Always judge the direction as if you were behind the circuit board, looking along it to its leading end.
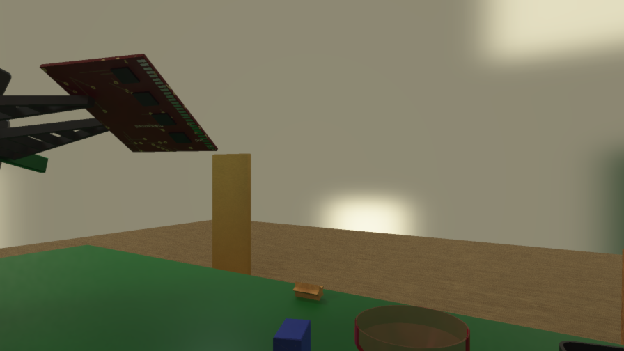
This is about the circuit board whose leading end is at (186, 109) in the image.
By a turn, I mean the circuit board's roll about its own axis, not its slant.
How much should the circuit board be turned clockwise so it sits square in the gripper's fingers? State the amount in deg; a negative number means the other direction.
17
